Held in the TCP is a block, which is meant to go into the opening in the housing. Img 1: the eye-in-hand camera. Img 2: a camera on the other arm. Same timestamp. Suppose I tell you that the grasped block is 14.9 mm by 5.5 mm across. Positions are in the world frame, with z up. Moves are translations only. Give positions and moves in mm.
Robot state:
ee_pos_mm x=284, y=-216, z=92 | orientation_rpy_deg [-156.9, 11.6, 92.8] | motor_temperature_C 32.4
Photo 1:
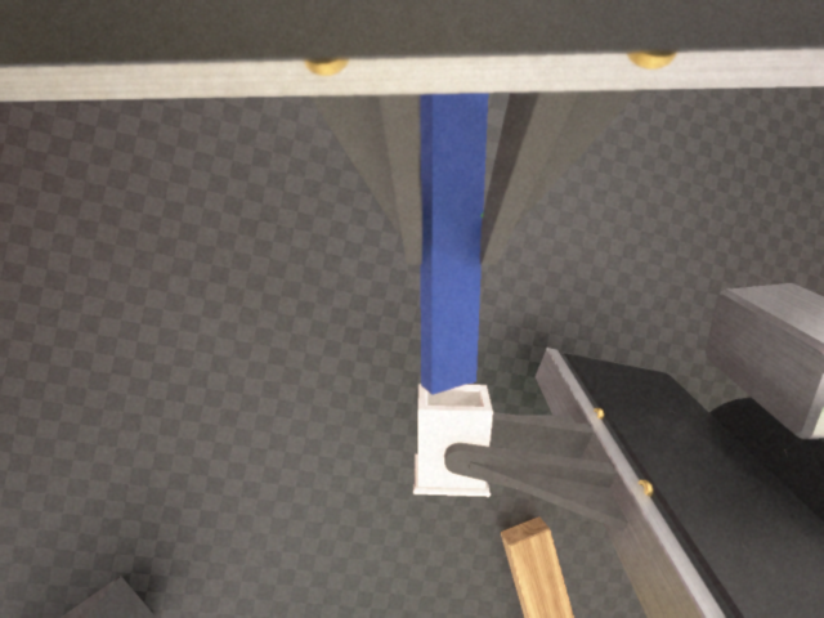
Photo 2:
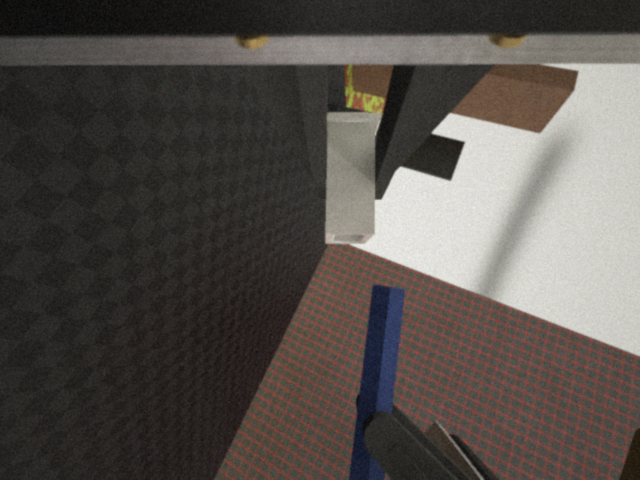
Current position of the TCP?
x=284, y=-216, z=92

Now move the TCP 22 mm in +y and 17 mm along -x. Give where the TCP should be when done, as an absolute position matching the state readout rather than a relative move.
x=267, y=-194, z=92
